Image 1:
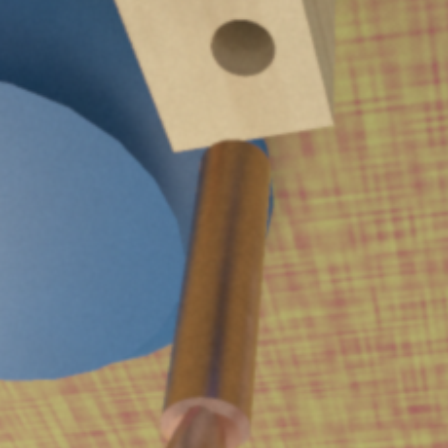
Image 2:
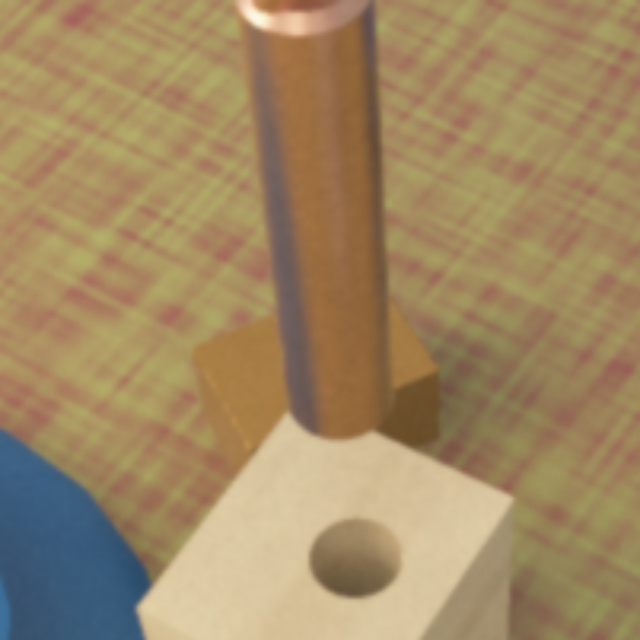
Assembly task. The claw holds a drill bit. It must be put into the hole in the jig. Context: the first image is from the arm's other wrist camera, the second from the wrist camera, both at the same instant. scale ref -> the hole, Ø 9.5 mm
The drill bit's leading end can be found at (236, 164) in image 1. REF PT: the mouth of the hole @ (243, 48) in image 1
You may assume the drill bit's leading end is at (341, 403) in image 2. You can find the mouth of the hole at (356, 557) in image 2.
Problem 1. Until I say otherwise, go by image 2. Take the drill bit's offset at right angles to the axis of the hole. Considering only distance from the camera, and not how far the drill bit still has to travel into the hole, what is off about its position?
It is too close to the camera
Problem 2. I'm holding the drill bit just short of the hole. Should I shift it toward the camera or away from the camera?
I should shift it away from the camera.
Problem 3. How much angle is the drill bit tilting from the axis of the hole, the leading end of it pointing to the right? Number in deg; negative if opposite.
0.0
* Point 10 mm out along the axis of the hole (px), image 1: (238, 86)
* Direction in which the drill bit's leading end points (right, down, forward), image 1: [-0.01, -0.72, 0.69]
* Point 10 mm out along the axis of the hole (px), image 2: (351, 500)
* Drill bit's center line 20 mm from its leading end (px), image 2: (326, 243)
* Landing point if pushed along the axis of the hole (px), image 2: (355, 567)
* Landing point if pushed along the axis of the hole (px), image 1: (248, 53)
